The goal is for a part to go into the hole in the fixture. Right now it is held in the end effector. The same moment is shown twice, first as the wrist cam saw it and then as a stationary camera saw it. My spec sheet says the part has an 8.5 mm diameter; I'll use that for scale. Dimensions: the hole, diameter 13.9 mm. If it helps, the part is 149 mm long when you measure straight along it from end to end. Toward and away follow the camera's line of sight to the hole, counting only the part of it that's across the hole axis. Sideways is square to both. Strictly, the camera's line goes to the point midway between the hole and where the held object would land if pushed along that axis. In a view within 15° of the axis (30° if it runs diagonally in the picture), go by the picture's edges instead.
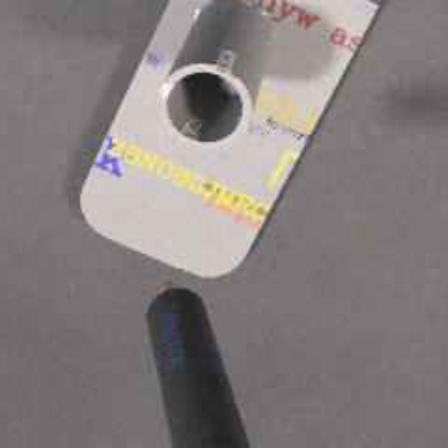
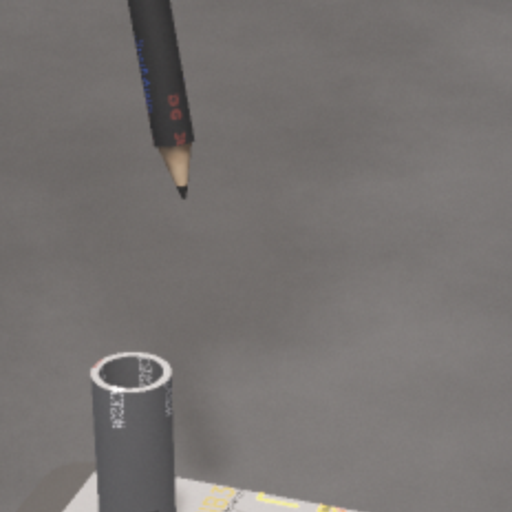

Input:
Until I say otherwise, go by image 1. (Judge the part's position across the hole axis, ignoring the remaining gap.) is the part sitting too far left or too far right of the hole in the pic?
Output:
too far right
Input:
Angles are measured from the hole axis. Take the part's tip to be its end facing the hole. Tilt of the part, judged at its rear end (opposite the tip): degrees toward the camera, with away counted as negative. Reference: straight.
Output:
13°
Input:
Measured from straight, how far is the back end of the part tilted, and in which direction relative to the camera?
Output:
13°, toward the camera
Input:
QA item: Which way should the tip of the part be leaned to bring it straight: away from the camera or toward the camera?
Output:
The tip should be leaned 13° toward the camera.
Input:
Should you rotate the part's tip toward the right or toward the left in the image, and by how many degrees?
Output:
Toward the right, 13°
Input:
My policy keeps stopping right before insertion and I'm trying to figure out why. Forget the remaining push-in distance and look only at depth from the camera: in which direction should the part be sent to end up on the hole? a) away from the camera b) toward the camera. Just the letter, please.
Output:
b
